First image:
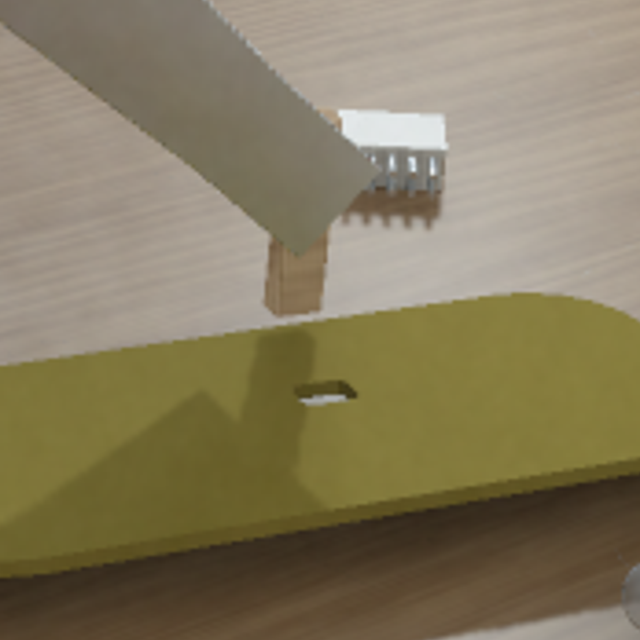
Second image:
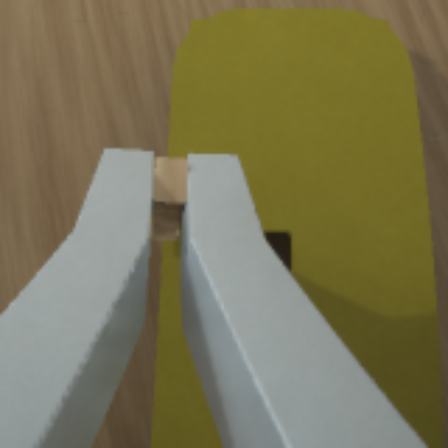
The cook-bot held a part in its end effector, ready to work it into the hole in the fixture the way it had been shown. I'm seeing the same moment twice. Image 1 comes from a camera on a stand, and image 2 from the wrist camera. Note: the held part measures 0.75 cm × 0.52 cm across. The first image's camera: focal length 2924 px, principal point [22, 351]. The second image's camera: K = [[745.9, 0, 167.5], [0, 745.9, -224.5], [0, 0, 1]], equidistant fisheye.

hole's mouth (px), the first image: [324, 392]
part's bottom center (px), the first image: [292, 307]
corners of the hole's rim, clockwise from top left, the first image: [287, 386], [342, 378], [362, 397], [307, 406]
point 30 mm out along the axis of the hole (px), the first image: [341, 197]
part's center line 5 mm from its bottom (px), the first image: [295, 276]
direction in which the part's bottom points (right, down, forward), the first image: [-0.05, 0.88, 0.47]
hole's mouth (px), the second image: [276, 251]
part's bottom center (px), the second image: [164, 222]
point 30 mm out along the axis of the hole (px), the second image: [299, 218]
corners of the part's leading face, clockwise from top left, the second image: [152, 203], [179, 204], [177, 241], [150, 239]
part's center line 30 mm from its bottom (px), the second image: [170, 181]
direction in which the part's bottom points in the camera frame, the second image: [-0.03, 0.73, 0.68]
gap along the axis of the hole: 3 mm
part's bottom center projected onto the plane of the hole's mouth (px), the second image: [165, 225]
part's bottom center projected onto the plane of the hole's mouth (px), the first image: [290, 324]

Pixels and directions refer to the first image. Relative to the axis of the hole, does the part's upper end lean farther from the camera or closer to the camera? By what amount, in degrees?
closer, 2°

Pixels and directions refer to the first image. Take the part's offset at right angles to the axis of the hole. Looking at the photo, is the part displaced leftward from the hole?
Yes

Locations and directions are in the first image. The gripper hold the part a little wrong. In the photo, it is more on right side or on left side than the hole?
Left side

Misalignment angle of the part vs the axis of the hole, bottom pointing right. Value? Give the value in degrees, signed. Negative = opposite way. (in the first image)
-2

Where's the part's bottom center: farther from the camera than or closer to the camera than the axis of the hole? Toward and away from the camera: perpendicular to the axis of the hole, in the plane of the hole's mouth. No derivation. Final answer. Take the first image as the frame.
farther
